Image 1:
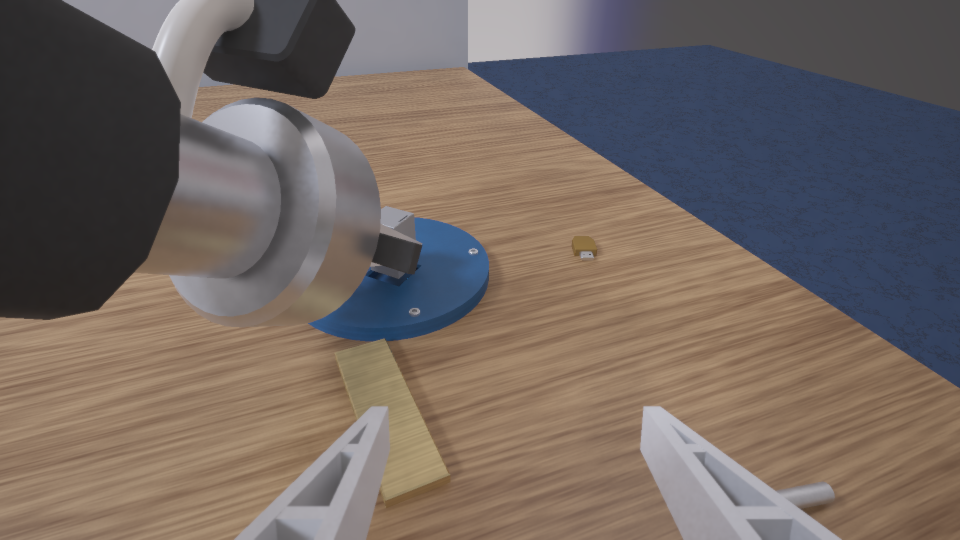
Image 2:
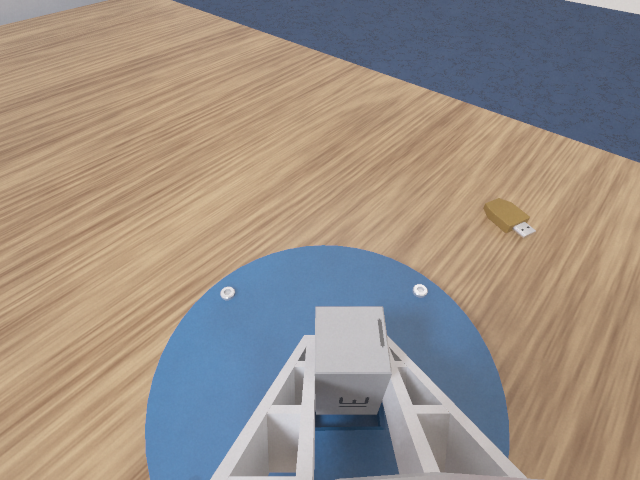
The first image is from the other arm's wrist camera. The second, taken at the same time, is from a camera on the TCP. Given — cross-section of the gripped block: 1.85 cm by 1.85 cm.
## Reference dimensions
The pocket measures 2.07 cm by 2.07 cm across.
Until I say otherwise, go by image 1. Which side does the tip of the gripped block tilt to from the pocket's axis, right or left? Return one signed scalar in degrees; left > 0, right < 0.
0

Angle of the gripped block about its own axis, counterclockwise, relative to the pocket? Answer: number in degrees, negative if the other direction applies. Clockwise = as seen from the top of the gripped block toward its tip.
-1

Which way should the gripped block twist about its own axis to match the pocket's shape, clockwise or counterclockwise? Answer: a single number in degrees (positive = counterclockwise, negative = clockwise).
+1

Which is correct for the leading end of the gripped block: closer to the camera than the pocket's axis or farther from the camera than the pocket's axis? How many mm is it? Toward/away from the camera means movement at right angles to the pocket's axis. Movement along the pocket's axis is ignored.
1.1 mm farther

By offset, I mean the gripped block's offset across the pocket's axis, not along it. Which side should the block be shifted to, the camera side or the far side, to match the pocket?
The camera side, 1.1 mm.

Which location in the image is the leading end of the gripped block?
(394, 266)

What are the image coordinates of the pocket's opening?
(393, 270)

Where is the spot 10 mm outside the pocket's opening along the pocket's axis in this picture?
(391, 255)

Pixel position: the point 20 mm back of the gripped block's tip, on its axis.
(391, 236)

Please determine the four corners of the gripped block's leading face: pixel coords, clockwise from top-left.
(371, 270), (390, 254), (417, 263), (398, 279)

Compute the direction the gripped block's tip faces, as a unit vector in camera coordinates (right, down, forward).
[-0.01, 0.83, 0.56]

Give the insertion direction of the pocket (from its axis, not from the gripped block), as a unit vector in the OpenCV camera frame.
[-0.01, 0.83, 0.56]

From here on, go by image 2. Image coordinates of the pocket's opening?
(344, 390)

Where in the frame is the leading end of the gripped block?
(344, 384)

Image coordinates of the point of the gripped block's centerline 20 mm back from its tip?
(348, 357)

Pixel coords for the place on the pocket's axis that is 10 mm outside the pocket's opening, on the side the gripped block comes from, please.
(346, 378)

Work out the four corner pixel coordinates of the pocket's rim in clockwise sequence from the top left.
(312, 359), (373, 359), (380, 424), (312, 426)

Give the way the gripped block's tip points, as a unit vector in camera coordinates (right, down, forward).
[0.00, 0.67, 0.74]

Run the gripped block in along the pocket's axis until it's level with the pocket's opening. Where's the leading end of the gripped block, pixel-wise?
(344, 385)

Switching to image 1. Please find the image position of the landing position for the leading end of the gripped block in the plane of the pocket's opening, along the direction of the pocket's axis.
(394, 269)
